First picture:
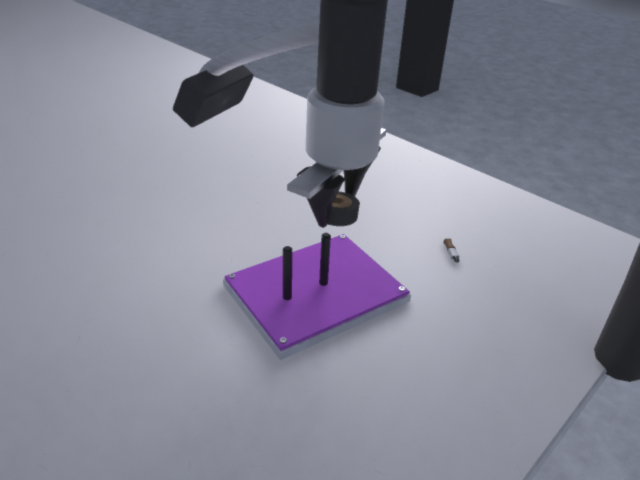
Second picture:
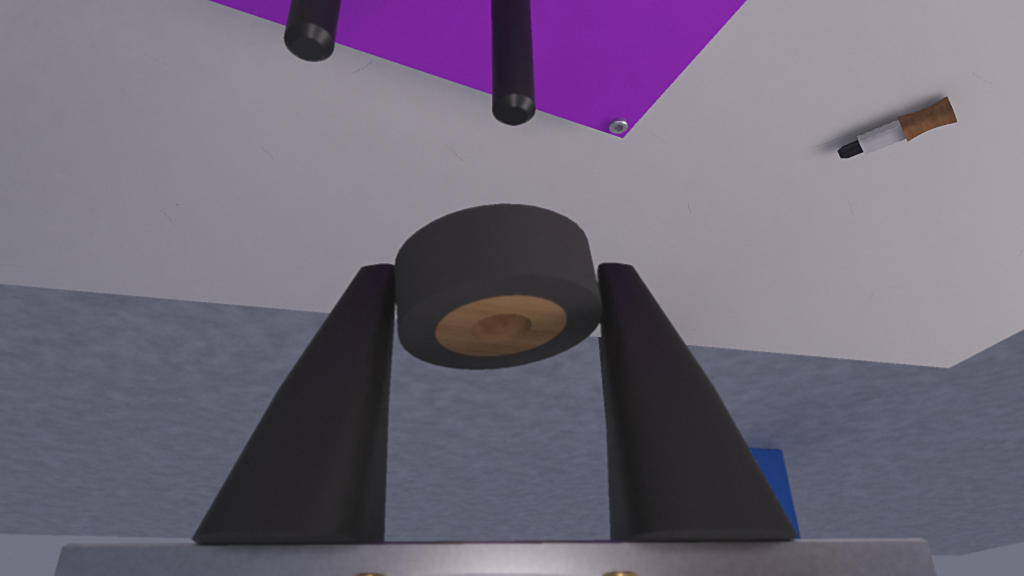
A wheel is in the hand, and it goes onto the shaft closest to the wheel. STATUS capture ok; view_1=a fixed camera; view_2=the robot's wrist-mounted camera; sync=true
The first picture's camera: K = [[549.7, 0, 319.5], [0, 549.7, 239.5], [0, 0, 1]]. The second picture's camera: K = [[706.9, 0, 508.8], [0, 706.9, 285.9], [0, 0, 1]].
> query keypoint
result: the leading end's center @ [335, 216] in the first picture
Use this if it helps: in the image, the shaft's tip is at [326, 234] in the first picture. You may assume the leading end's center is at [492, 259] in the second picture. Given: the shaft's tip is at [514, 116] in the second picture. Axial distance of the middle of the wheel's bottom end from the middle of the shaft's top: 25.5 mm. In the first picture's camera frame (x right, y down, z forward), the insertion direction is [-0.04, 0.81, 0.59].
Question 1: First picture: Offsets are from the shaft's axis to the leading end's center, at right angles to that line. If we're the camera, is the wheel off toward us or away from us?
toward us

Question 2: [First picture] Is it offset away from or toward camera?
Toward

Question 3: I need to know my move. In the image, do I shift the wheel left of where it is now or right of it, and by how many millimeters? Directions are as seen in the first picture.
Left of it, 7 mm

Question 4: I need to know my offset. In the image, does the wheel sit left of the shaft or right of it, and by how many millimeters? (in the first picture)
Right of it, 7 mm

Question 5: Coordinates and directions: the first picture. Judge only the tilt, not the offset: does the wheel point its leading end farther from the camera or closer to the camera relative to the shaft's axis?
closer

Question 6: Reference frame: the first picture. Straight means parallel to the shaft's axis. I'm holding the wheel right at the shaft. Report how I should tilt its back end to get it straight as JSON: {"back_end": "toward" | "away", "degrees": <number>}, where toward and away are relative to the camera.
{"back_end": "toward", "degrees": 5}

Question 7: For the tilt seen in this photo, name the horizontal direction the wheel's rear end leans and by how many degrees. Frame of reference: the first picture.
Right, 3°

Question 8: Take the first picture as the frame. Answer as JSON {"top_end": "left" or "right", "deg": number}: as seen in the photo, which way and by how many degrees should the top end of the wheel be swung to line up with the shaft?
{"top_end": "left", "deg": 3}
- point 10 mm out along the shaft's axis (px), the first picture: [326, 224]
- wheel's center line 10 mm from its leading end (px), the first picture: [337, 205]
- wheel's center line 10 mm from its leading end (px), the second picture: [498, 306]
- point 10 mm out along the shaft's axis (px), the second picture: [515, 156]
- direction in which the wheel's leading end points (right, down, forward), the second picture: [-0.13, -0.86, 0.49]
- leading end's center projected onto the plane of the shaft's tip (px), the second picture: [491, 153]
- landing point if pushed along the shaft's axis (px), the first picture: [334, 240]

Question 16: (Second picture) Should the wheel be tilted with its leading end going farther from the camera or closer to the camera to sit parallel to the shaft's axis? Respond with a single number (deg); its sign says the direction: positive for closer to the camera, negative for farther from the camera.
0

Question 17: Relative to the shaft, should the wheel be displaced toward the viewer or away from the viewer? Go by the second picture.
Toward the viewer

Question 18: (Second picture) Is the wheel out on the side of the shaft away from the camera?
Yes
